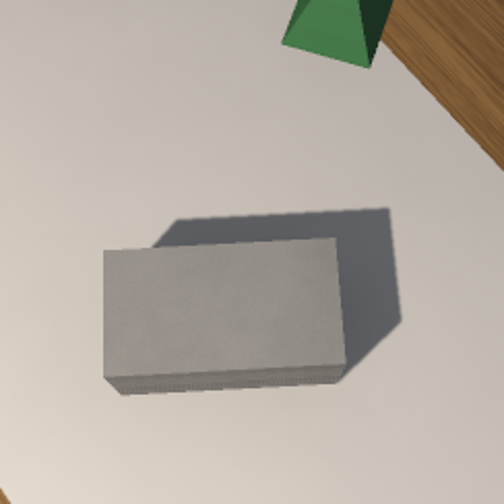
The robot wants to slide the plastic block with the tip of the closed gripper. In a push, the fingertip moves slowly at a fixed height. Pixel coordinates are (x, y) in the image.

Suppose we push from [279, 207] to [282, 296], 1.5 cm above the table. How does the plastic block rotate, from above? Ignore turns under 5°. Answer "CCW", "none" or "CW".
CW
